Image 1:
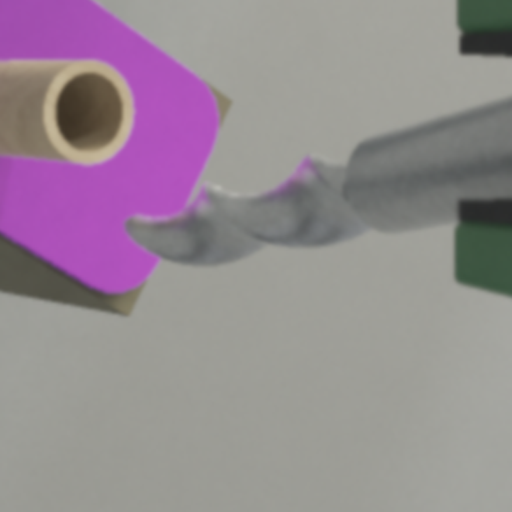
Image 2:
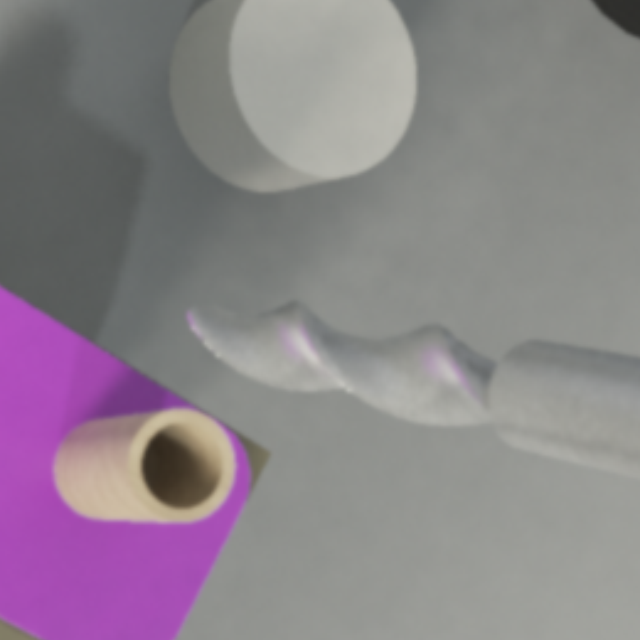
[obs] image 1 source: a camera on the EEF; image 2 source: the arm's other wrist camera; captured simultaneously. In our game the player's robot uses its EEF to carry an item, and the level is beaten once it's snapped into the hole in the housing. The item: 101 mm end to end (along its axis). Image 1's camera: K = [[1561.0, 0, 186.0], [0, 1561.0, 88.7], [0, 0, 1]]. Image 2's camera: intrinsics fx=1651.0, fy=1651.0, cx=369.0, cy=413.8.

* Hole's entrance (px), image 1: (89, 112)
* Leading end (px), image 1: (157, 236)
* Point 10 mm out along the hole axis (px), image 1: (127, 113)
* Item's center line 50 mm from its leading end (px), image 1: (356, 191)
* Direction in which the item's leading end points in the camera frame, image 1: [-0.42, 0.18, 0.89]
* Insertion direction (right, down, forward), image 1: [-0.56, -0.01, 0.83]
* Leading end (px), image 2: (221, 329)
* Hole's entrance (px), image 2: (182, 465)
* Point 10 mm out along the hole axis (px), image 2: (210, 464)
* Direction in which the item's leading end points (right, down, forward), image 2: [-0.58, -0.15, 0.80]
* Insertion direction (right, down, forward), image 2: [-0.45, 0.04, 0.89]
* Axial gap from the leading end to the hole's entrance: 16.3 mm
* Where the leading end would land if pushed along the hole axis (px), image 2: (174, 341)
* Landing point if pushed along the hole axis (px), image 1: (93, 226)

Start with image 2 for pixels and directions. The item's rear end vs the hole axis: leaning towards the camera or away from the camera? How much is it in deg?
Away, 7 deg

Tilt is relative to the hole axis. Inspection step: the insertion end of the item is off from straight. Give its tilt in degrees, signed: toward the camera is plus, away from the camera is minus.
7°

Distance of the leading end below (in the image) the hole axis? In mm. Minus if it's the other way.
-15.9
